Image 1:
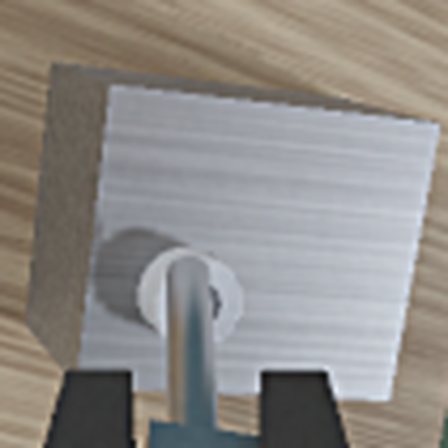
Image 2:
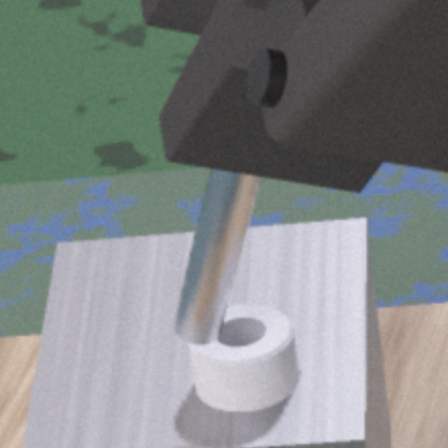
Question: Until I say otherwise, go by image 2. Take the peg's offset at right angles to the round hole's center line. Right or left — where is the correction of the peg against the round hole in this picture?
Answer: Right

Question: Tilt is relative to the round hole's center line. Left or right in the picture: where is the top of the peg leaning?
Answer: Right

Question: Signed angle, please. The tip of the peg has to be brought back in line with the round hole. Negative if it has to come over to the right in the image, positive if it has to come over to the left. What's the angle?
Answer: -15°

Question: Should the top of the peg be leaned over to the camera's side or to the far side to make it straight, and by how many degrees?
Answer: To the far side, 17 degrees.

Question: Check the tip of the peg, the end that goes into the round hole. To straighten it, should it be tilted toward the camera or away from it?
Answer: Toward the camera

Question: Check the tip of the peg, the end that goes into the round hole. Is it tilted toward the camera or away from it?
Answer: Away from it

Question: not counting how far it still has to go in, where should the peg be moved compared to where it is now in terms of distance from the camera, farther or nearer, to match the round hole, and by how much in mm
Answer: farther, 2 mm
